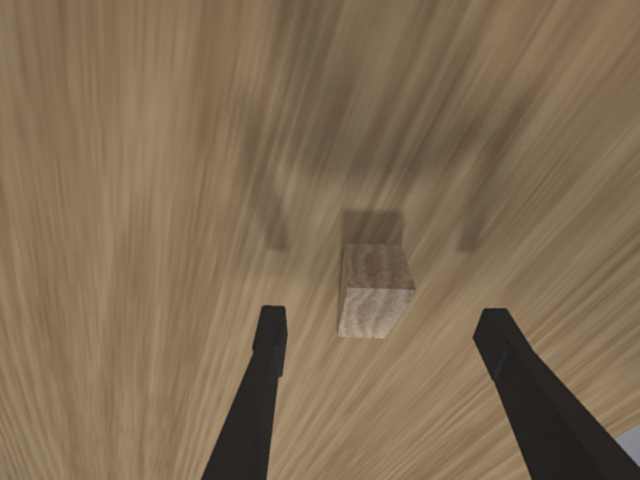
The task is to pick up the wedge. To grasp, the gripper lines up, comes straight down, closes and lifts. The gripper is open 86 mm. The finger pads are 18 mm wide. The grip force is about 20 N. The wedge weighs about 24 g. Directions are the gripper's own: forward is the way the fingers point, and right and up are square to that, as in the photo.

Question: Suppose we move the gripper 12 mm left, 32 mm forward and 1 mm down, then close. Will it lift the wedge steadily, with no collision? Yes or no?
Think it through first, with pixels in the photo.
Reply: Open fingertips: (271, 276) and (431, 278)
Their height above the table: 7 mm
Way in: clear.
The fingers overlap it by 25 mm from their tips.
Width at the pads: 30 mm
Once gripped, the pads press on it head-on.
Weight: about 24 g
Center of mass: (370, 295), 8 mm horizontally from the middle of where it's gripped
The pads can hold that.
Answer: Yes

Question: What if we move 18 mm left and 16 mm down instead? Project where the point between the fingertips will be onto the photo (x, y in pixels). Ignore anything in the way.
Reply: (341, 345)
